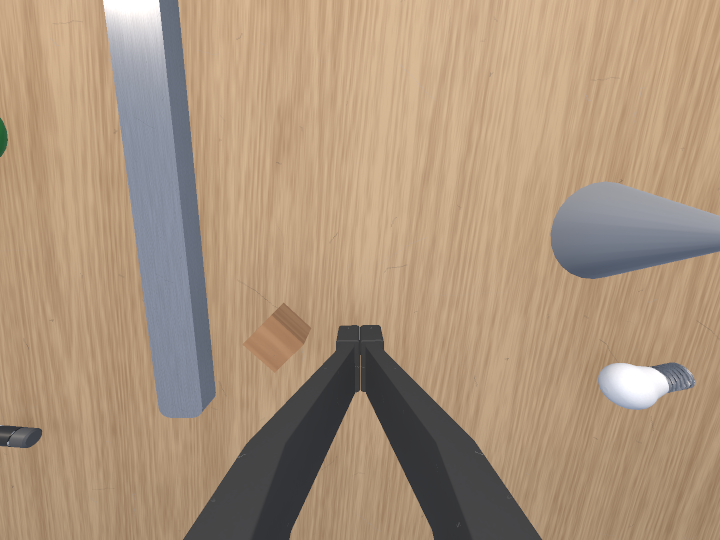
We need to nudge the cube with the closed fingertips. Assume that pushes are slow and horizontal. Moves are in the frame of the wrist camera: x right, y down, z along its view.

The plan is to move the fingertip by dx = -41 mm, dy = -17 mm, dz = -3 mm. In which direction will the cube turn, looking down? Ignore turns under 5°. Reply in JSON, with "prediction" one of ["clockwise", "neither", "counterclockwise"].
{"prediction": "counterclockwise"}

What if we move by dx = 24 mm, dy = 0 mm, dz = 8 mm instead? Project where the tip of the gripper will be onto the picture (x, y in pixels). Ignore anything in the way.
(403, 344)

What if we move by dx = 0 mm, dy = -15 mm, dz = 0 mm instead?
(360, 319)
